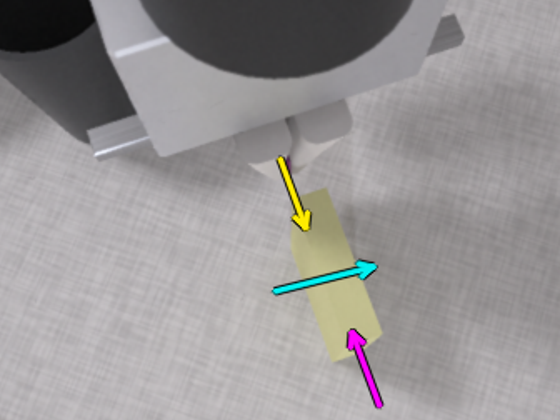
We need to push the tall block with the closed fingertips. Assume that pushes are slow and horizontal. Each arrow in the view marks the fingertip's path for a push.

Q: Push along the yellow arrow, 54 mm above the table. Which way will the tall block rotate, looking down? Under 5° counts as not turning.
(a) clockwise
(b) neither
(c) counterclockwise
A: b
